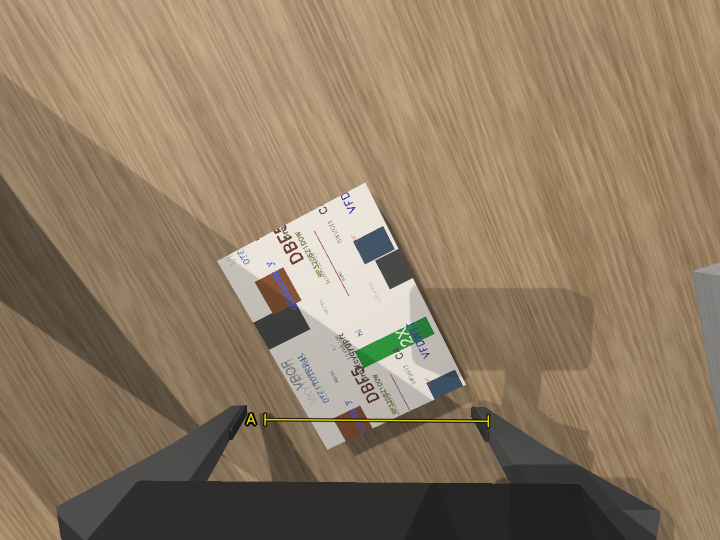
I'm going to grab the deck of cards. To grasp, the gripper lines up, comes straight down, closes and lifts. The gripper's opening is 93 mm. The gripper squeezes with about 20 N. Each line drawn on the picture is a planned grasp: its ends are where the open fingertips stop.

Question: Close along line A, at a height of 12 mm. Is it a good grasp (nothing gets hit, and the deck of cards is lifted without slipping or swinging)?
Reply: No.

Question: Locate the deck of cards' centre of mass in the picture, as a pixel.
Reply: [346, 317]
